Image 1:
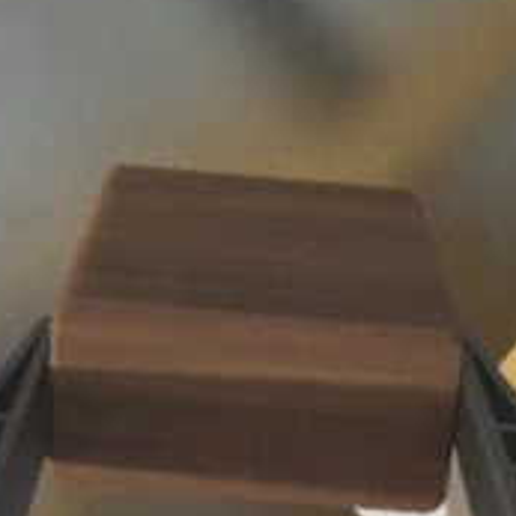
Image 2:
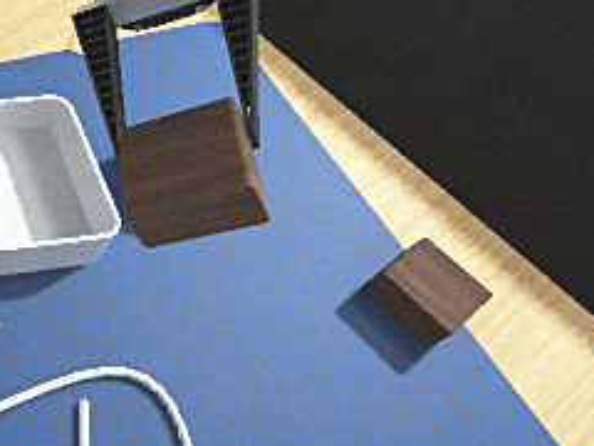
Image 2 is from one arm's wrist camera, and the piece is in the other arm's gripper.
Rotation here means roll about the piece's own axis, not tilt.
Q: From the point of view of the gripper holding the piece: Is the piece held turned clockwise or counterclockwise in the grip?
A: Clockwise
